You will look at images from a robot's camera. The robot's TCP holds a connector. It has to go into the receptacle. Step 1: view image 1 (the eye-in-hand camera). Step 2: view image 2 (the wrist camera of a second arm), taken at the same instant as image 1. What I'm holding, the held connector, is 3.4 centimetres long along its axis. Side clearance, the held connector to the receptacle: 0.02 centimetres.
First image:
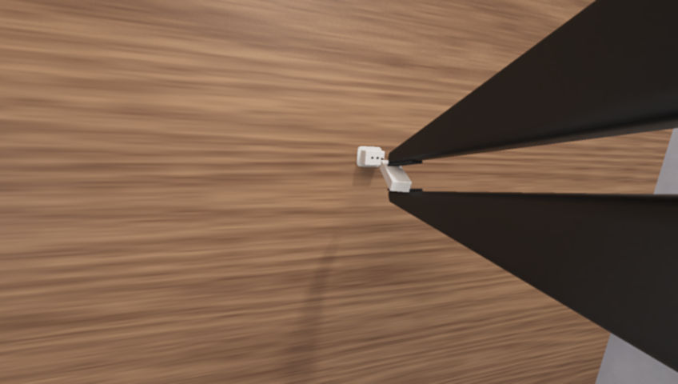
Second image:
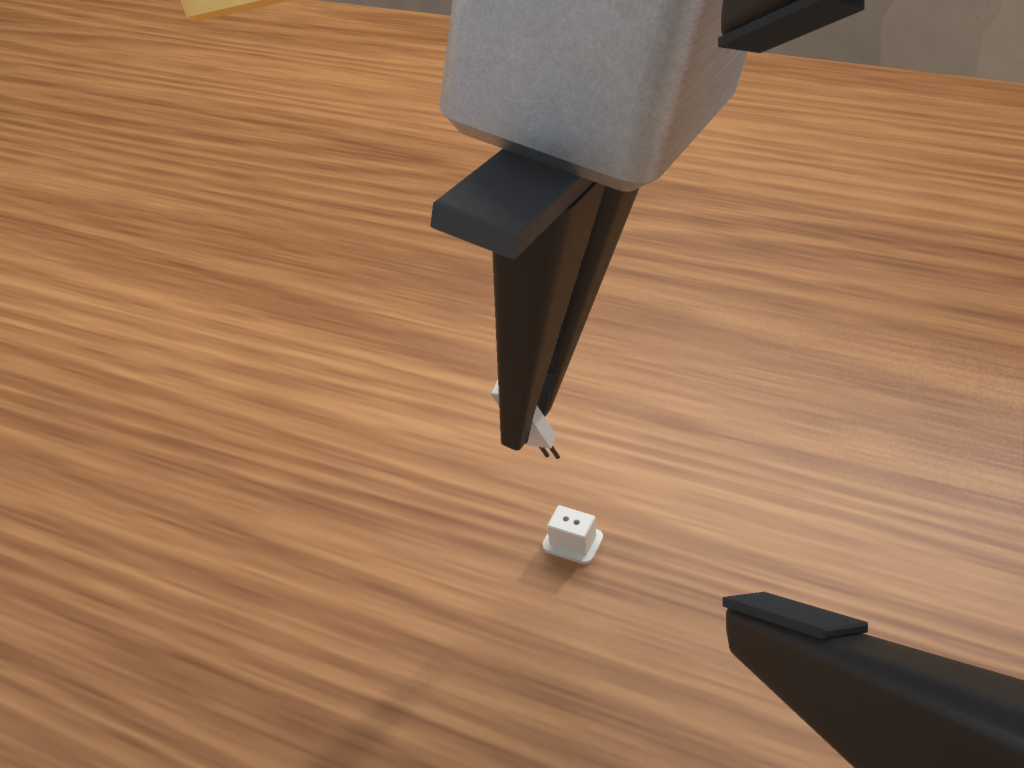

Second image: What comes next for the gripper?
Tilt the connector's back end 18° right and 7° away from the camera, pivoting on its tip. Shift the connector 3.7 mm right and 3.7 mm towards the camera. Then push it straight in.
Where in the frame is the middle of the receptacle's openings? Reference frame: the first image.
(375, 158)
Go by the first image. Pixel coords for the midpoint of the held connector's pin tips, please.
(385, 159)
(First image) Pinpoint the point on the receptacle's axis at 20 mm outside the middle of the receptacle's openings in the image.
(389, 161)
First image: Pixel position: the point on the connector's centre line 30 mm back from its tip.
(398, 182)
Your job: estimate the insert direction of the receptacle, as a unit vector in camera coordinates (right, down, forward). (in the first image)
[-0.26, -0.21, 0.94]
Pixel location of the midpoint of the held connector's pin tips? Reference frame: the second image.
(552, 456)
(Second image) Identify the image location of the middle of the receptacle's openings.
(571, 520)
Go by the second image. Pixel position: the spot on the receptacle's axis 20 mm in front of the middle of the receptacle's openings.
(567, 476)
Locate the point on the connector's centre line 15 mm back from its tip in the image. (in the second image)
(533, 427)
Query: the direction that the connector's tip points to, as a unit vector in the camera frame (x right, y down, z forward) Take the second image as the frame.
[0.38, 0.57, 0.72]
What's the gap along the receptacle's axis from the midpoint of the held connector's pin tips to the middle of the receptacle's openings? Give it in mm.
25.2 mm
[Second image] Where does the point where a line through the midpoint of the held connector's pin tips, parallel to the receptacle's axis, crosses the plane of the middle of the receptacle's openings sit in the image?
(558, 512)
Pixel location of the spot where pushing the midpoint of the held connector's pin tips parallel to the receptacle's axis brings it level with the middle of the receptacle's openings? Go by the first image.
(367, 155)
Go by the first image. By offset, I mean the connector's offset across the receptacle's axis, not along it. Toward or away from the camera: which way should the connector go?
Away from the camera
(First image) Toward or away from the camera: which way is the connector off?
Toward the camera
